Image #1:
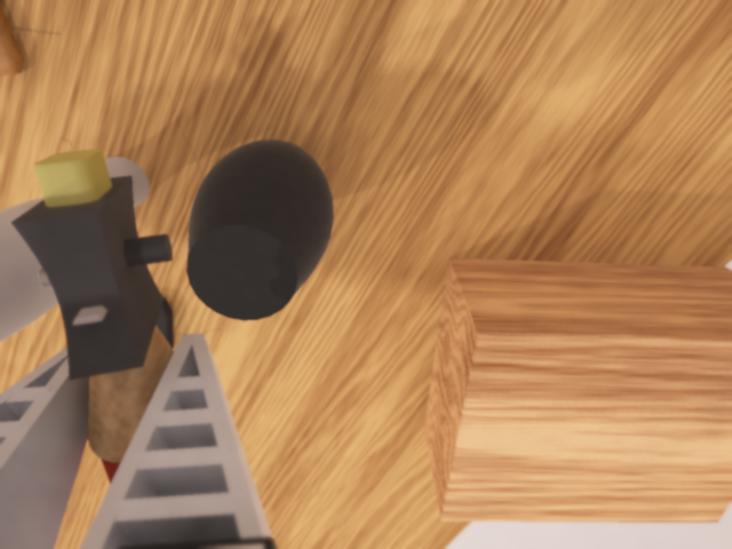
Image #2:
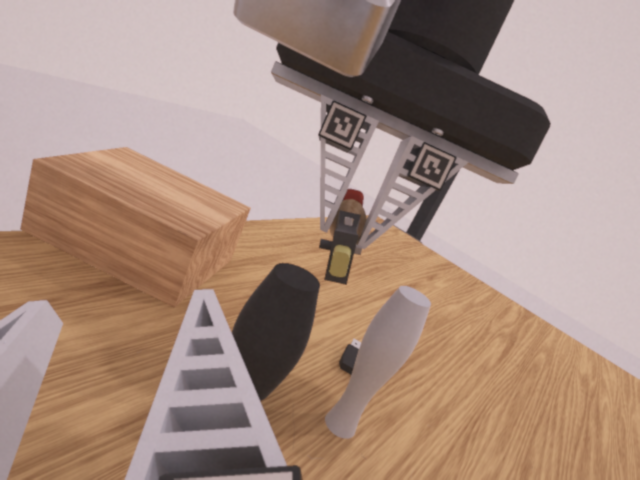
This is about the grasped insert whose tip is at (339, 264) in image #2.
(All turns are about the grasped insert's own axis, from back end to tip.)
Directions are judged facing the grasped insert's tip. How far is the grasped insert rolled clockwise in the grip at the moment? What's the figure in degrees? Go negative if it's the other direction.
-13
